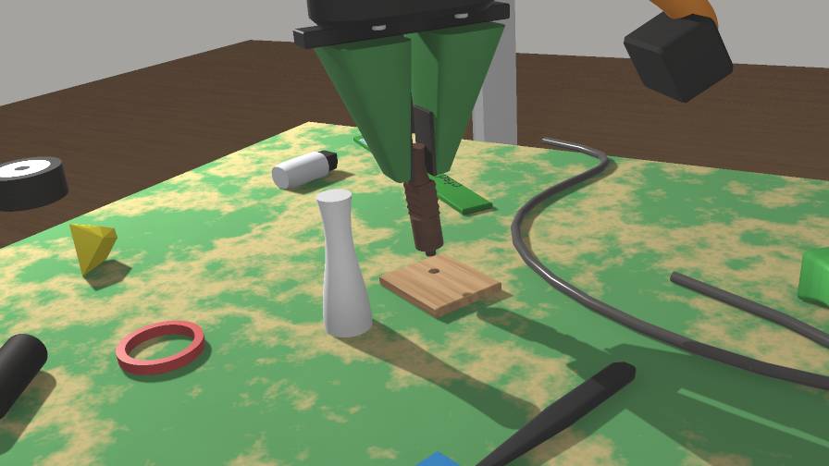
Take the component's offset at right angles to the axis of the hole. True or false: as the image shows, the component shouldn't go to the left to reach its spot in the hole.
True

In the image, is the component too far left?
Yes

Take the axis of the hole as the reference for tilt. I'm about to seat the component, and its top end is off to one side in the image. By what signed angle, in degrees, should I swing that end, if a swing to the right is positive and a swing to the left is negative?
5°

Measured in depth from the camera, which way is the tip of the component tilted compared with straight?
Away from the camera

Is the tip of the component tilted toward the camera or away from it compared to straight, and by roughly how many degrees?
Away from the camera, 3°

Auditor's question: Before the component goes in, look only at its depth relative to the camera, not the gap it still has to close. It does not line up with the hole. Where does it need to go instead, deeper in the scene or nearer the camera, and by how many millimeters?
Deeper in the scene, 12 mm

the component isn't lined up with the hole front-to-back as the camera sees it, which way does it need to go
back, away from the camera

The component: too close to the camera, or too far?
Too close
